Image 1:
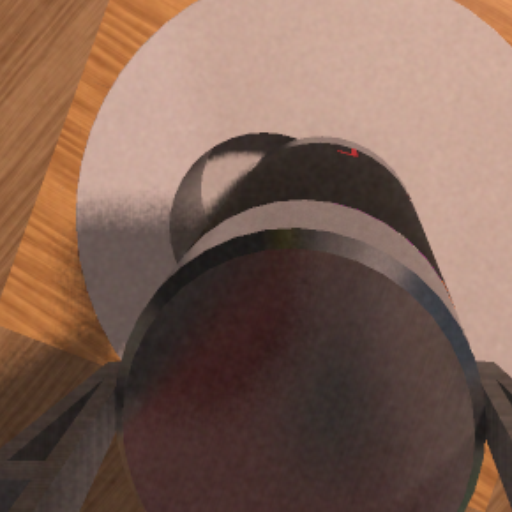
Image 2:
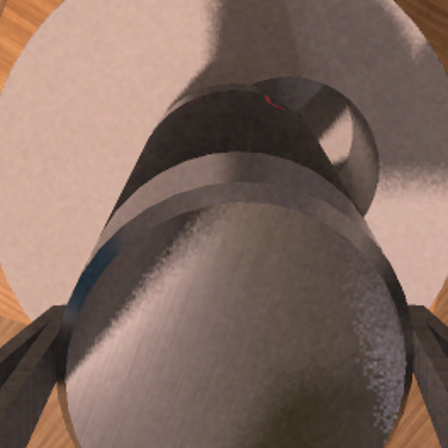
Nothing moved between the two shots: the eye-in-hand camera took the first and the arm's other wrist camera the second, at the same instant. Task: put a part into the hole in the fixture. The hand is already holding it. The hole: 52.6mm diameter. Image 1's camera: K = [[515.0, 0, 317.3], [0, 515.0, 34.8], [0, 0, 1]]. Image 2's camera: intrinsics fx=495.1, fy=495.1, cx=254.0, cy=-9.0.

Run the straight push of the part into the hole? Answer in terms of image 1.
No. Tilt the part's tail end 2° right, pivoting on its leading end. Move the part 15.9 mm left and 3.4 mm to the far side. Then slide it straight in.
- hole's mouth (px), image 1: (263,227)
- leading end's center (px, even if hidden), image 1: (322,228)
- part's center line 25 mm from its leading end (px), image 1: (317,267)
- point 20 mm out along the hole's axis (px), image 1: (253,258)
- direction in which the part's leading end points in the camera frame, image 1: [0.06, 0.01, 1.00]
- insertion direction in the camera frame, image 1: [0.02, 0.01, 1.00]
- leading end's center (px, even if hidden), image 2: (231,170)
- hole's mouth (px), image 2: (288,167)
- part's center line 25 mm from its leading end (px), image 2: (233,210)
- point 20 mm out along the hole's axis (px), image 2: (296,196)
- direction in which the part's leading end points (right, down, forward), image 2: [-0.06, -0.01, 1.00]
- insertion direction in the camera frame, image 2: [-0.02, -0.01, 1.00]
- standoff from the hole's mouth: 1.1 mm
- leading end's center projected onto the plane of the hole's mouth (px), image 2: (232,169)
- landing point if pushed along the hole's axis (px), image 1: (322,226)
